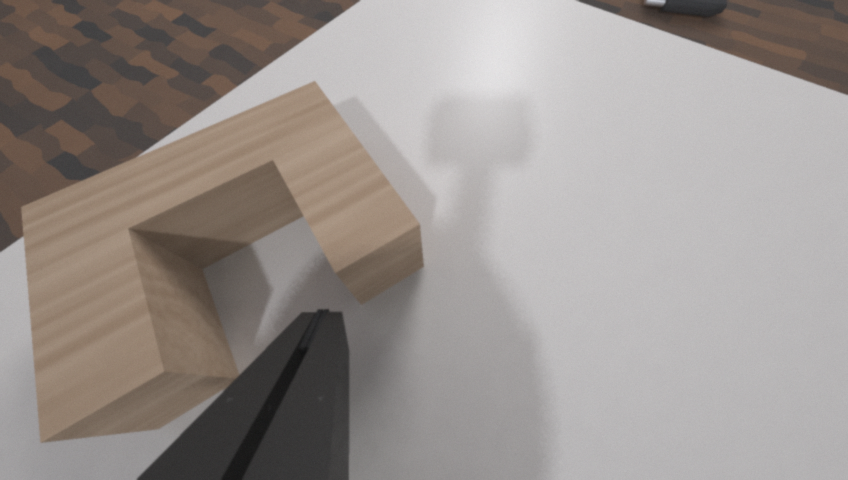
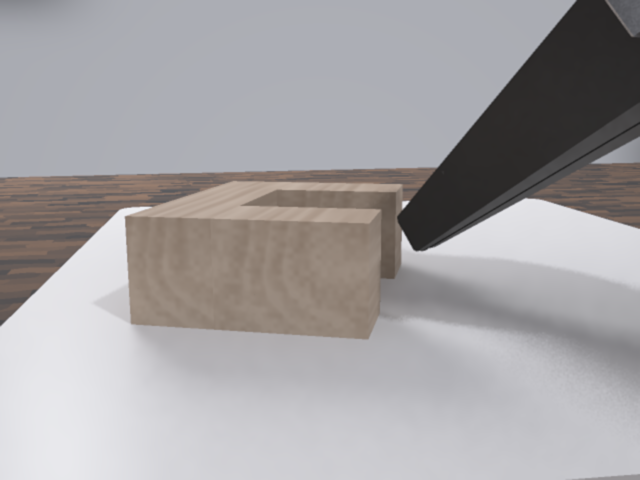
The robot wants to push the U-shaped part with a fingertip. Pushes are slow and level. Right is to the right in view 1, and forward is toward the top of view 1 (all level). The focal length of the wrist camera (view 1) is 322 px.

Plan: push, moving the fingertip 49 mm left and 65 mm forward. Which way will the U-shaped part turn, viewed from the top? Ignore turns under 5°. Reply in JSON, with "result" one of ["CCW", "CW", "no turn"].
{"result": "CCW"}

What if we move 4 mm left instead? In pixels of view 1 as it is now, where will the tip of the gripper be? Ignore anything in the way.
[313, 328]
